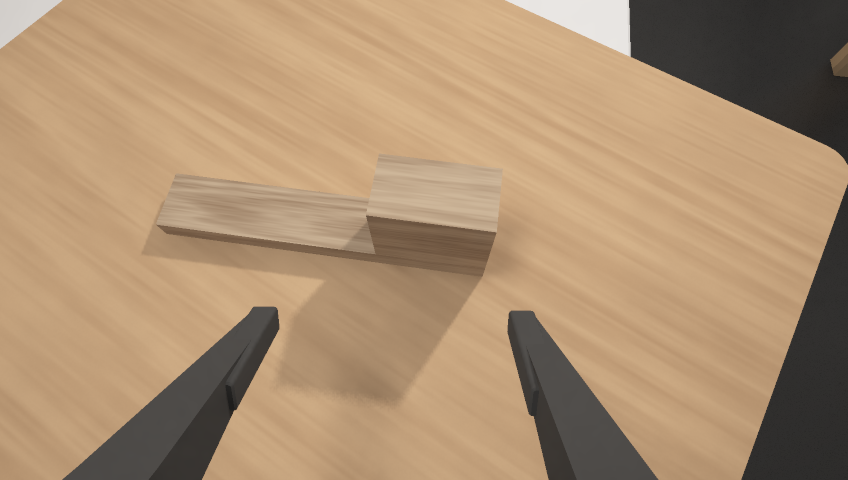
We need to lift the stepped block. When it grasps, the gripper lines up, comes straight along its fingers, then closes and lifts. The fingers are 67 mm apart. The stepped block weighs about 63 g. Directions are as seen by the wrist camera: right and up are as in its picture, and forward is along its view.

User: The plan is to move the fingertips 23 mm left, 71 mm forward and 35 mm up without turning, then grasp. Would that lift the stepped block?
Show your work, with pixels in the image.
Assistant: Open fingertips: (274, 211) and (427, 213)
Their height above the table: 28 mm
Way in: a finger hits the stepped block at (444, 226).
Answer: No.

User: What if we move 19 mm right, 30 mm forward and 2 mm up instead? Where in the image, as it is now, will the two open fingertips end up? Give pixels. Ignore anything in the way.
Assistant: (357, 299) and (547, 302)
